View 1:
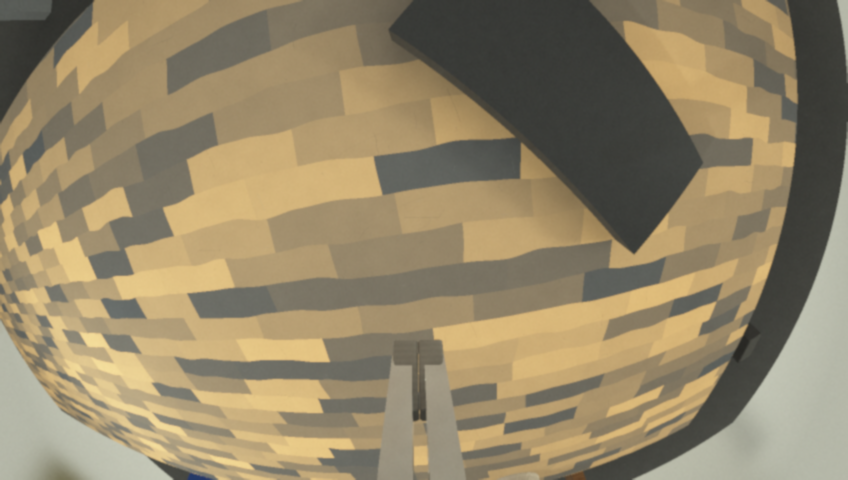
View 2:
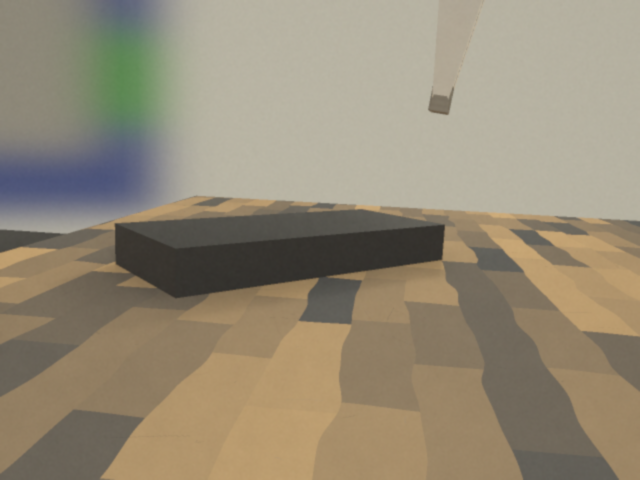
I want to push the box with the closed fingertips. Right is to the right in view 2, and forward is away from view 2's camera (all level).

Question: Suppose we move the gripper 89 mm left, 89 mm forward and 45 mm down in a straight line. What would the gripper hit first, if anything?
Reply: Nothing
